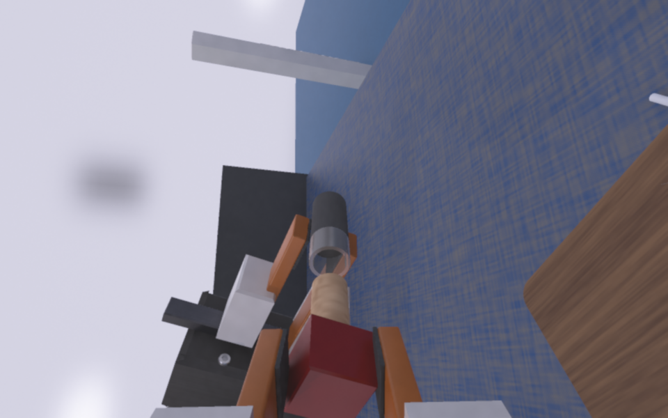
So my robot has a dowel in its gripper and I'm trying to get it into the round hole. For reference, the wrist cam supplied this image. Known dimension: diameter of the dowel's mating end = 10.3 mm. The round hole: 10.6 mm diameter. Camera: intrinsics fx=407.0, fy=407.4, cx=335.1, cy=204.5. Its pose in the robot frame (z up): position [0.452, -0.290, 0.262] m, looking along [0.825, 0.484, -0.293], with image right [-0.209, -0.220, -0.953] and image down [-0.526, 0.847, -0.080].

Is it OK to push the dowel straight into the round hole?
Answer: Yes. It's lined up and straight, so push it straight in.

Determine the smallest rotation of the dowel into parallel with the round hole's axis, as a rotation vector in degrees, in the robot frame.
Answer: [0, 0, 0]

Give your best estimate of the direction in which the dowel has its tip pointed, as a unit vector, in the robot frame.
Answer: [0.98, 0.00, -0.20]

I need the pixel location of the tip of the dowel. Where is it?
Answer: [329, 286]

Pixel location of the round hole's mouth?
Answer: [329, 263]

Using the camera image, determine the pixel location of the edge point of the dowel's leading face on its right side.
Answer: [347, 286]

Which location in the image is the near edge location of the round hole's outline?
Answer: [329, 249]

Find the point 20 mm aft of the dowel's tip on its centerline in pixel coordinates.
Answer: [329, 341]

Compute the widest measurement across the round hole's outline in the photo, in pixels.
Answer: 34

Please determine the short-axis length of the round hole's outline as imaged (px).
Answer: 27

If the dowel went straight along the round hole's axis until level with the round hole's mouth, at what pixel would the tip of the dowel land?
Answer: [329, 263]

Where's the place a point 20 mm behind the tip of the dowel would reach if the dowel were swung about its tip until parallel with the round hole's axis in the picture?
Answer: [329, 341]
